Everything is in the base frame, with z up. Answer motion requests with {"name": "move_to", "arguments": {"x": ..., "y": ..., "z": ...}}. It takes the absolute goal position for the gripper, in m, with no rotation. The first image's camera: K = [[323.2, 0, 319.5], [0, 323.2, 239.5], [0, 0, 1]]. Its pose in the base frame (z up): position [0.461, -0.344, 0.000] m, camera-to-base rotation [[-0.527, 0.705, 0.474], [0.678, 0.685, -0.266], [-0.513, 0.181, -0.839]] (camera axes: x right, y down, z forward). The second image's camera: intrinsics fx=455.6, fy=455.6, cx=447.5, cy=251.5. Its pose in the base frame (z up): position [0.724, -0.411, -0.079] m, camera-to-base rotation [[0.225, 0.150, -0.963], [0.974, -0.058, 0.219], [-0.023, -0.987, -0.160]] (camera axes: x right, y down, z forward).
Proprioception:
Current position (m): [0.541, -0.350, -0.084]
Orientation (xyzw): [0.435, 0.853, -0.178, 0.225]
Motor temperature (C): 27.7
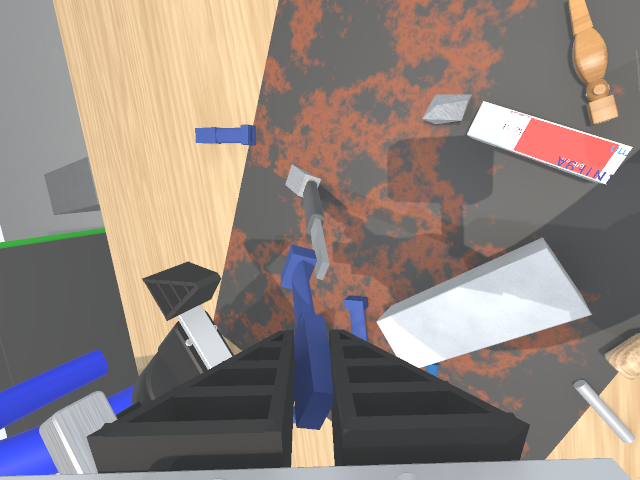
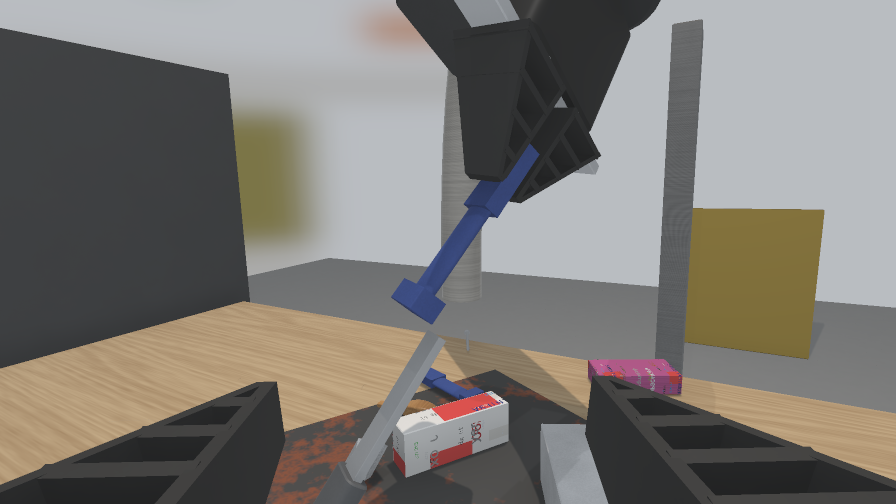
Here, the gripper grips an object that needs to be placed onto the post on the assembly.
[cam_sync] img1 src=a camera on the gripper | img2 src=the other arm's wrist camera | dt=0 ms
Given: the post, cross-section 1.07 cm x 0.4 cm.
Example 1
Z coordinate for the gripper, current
-0.084 m
